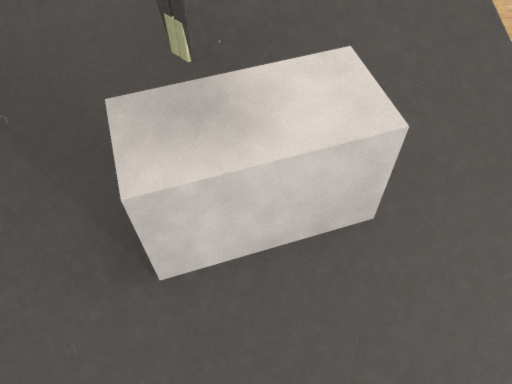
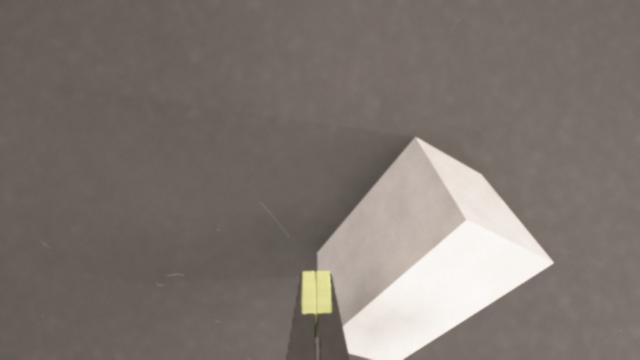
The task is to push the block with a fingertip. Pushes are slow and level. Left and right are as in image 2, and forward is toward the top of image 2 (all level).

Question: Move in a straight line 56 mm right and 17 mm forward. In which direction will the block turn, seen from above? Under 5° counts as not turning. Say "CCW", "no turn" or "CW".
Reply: CW
